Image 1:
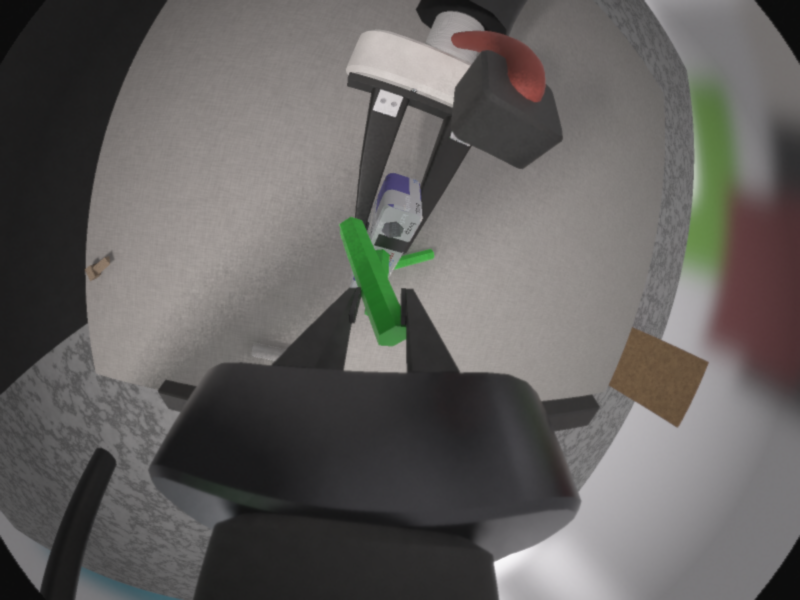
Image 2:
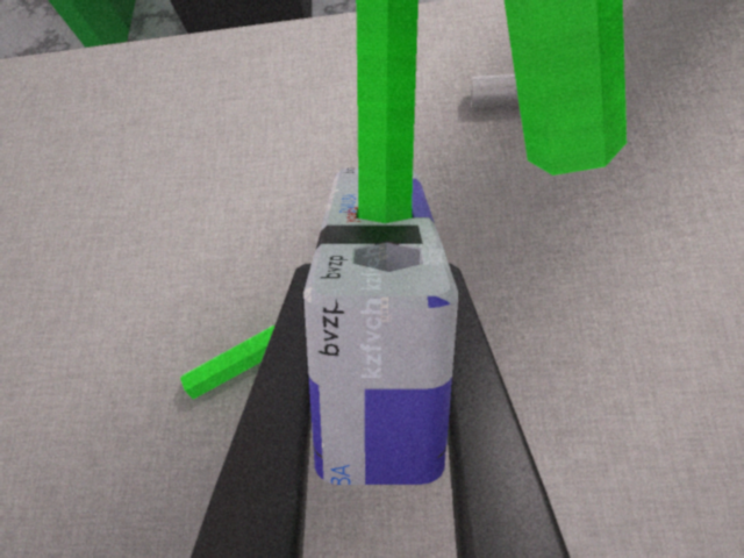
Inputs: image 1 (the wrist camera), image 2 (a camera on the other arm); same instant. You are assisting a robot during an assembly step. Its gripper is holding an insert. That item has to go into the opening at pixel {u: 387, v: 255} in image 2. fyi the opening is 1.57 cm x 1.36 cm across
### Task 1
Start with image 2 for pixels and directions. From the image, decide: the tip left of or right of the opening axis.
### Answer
Right
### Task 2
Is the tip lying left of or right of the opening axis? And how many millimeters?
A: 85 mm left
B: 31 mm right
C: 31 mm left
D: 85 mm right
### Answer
B
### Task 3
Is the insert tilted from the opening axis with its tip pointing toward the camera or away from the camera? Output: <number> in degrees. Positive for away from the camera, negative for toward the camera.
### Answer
+14
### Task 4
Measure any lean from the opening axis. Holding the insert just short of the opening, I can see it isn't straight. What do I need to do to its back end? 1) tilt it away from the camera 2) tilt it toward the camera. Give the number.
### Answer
1
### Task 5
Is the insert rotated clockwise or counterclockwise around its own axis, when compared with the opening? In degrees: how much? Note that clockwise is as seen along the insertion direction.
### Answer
15° counterclockwise
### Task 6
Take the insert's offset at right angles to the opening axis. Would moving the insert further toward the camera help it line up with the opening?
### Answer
No
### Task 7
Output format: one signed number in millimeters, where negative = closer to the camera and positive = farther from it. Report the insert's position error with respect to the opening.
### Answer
-7
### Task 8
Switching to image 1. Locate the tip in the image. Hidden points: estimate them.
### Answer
x=350, y=227
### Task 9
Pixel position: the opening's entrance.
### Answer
x=392, y=230
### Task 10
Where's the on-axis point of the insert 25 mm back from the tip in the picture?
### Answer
x=361, y=254
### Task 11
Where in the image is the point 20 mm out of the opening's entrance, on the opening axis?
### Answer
x=391, y=251
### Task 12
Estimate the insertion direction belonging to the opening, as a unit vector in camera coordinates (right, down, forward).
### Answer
[0.01, -0.82, 0.57]
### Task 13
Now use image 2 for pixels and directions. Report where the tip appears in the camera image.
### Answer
x=575, y=152
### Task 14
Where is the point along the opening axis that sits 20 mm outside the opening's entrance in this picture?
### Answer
x=389, y=154
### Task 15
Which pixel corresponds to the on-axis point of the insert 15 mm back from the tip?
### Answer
x=567, y=56
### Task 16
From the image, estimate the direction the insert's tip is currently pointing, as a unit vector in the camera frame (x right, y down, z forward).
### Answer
[0.30, 0.77, 0.56]
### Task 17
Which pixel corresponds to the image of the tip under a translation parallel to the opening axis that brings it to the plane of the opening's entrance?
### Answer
x=554, y=282
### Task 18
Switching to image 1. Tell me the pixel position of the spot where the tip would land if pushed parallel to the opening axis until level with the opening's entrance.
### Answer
x=355, y=203
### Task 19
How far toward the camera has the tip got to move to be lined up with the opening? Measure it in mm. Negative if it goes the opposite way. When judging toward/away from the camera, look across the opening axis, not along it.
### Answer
-19
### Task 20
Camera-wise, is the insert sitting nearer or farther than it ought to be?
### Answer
nearer
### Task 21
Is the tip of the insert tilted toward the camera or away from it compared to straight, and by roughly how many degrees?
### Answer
Away from the camera, 7°
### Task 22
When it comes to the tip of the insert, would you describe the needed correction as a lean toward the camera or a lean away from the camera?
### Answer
Toward
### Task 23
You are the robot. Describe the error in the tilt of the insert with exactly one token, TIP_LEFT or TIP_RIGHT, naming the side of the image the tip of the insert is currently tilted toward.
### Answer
TIP_LEFT
